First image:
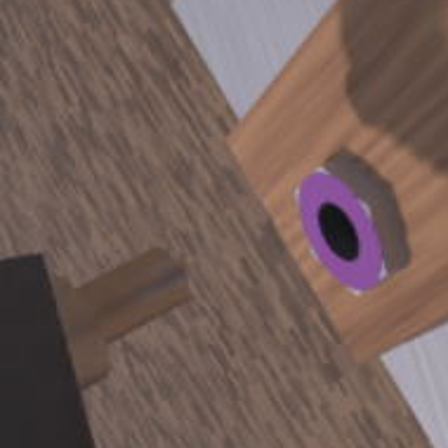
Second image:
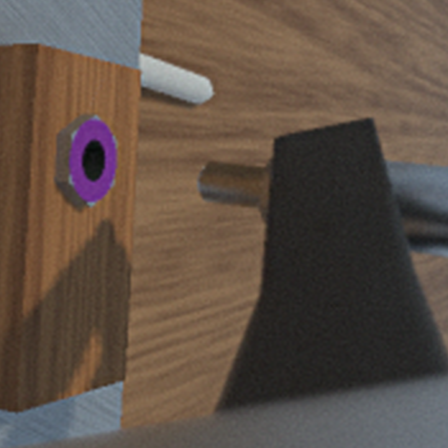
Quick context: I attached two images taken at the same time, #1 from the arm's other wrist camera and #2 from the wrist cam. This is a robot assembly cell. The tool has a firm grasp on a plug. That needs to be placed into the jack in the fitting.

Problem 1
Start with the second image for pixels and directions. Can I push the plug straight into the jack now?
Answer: No. Tilt the plug's rear end 4 degrees toward the top of the picture and 4 degrees to the far side, pivoting on its tip. Shift the plug 2.2 mm toward the top of the picture and 2.4 mm to the near side. Then guide it straight in.
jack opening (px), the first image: (338, 231)
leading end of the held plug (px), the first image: (176, 271)
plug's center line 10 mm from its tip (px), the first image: (82, 321)
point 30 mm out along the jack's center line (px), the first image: (44, 366)
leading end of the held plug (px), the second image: (205, 180)
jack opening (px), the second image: (93, 160)
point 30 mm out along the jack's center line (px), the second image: (297, 167)
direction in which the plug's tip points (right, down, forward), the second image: [-0.86, -0.09, 0.51]
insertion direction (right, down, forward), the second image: [-0.90, -0.02, 0.44]
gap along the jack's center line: 16.1 mm
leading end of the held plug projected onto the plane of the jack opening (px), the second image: (102, 176)
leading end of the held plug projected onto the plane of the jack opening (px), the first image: (333, 200)
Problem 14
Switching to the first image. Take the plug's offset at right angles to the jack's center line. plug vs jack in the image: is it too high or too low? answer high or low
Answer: high
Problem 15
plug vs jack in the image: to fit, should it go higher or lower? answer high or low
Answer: low
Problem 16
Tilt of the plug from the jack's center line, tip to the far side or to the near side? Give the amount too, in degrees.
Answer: far side, 5 degrees
